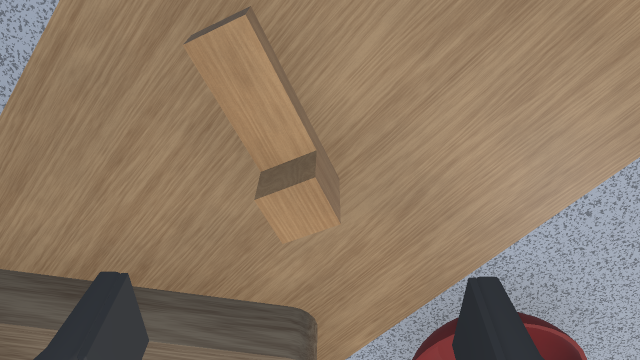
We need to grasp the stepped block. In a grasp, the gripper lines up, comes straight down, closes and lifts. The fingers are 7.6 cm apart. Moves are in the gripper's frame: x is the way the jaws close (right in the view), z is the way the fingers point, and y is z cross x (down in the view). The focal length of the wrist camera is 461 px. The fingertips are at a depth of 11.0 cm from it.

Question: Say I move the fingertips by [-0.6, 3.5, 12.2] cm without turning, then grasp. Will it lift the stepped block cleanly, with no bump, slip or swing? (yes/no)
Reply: no

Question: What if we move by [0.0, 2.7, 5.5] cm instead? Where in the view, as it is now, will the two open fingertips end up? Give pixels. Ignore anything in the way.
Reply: [206, 241] and [411, 243]

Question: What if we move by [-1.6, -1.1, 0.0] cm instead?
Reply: [60, 272] and [396, 277]

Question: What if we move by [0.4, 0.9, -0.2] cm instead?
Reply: [160, 337] and [470, 342]

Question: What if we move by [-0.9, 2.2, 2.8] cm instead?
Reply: [157, 285] and [399, 288]

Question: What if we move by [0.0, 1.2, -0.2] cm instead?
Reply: [147, 345] and [453, 350]
